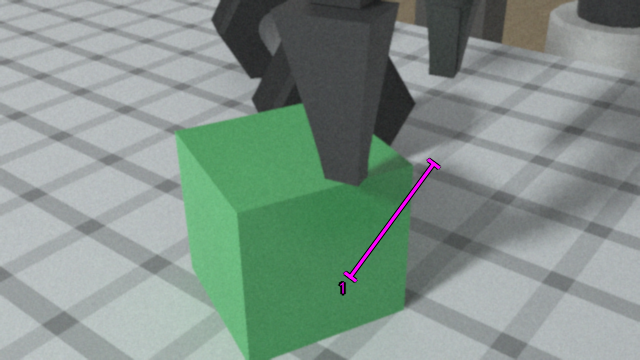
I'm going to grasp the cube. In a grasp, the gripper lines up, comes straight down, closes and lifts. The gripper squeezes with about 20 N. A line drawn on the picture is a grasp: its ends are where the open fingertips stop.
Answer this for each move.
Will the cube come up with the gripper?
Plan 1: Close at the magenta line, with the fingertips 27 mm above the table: No.
